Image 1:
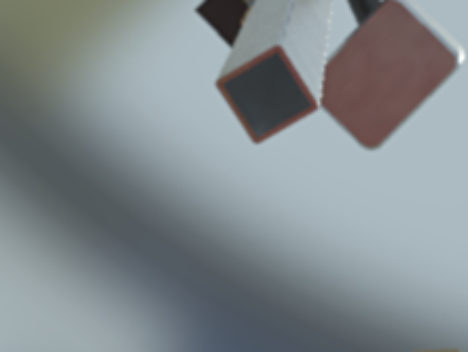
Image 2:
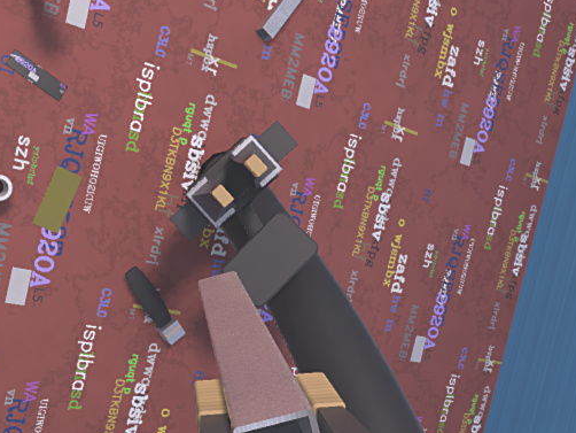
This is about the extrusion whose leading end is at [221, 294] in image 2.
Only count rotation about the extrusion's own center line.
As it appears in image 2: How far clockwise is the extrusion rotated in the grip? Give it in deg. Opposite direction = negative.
-12
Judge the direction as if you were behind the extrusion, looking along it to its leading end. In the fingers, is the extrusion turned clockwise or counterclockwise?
counterclockwise
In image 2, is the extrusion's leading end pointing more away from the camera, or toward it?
away
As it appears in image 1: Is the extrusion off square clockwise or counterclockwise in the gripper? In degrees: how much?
12° clockwise
